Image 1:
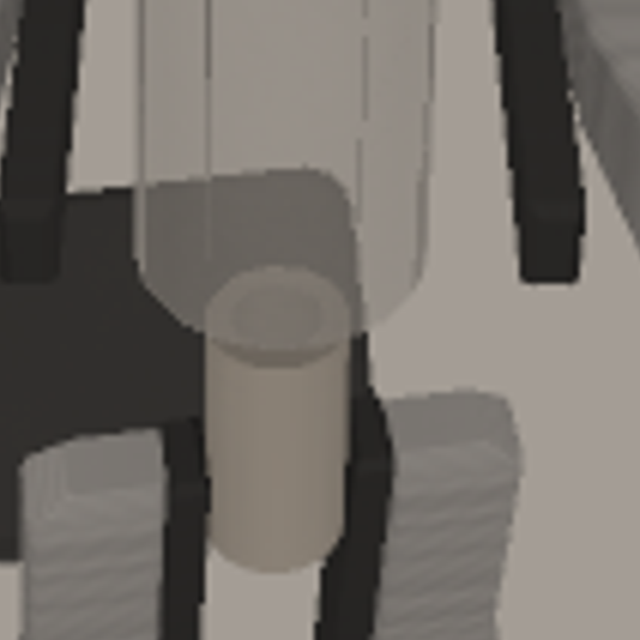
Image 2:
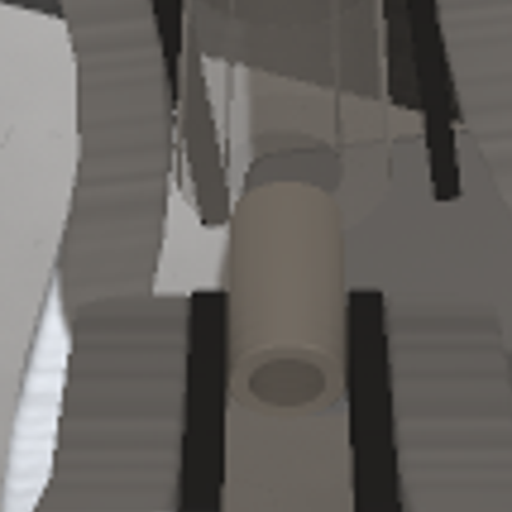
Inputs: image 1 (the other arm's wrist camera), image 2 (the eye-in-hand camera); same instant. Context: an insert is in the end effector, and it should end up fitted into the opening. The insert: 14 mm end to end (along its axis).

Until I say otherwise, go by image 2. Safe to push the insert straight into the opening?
Yes. It's lined up and straight, so slide it straight in.
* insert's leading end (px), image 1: [277, 316]
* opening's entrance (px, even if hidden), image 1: [282, 245]
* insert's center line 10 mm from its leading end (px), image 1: [275, 462]
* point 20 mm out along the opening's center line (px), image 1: [277, 537]
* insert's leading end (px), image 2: [286, 220]
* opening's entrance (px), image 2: [284, 171]
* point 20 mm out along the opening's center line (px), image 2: [284, 398]
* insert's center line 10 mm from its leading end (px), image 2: [287, 332]
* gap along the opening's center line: 4.7 mm
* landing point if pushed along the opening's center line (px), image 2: [286, 172]
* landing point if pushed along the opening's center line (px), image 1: [279, 245]
